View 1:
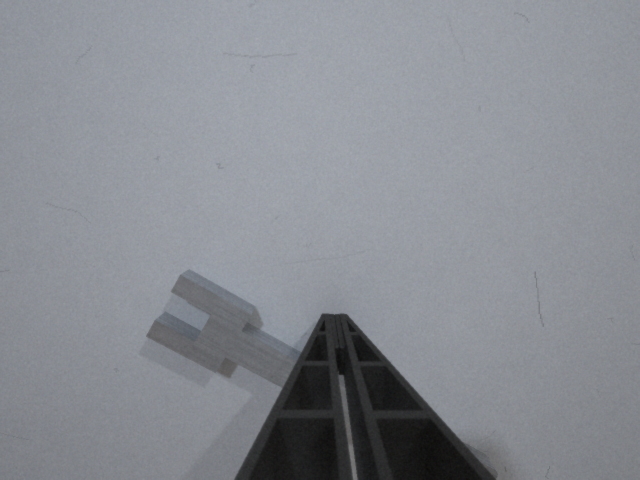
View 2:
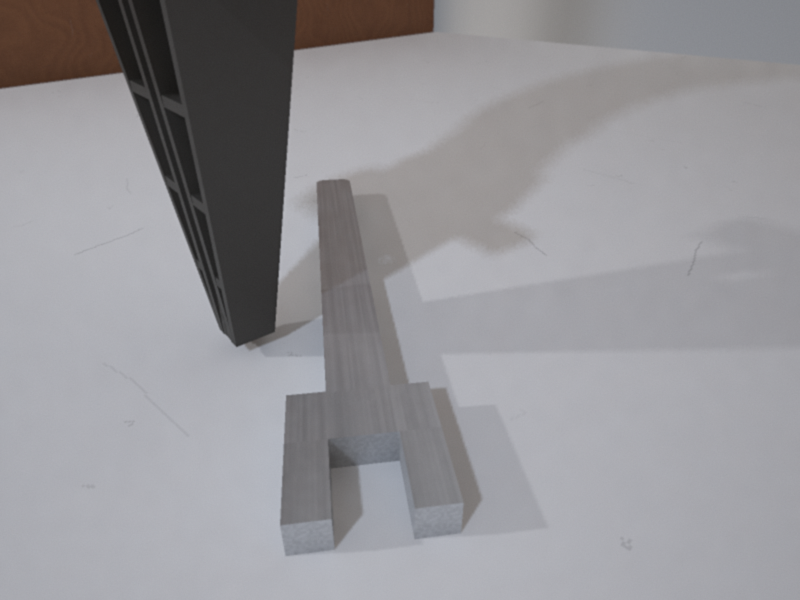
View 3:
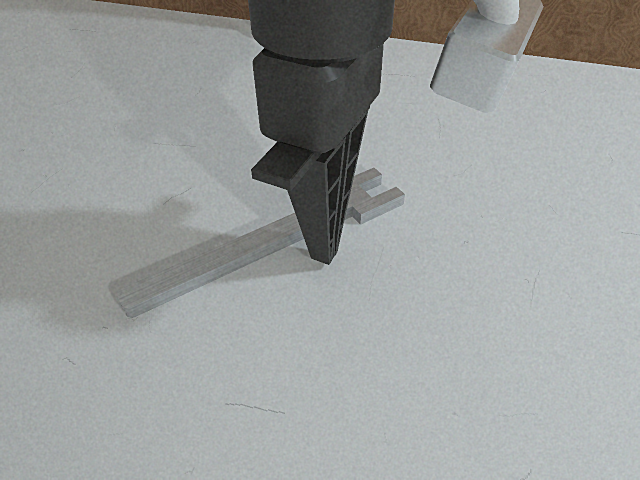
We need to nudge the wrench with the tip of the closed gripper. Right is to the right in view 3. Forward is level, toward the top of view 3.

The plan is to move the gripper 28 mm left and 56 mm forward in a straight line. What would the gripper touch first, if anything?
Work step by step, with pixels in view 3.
Path of the gripper's tip: (324, 255) to (281, 194)
Height above the table: 4 mm to 4 mm
After 13 mm, a finger hits the wrench at (310, 225).
Answer: The wrench
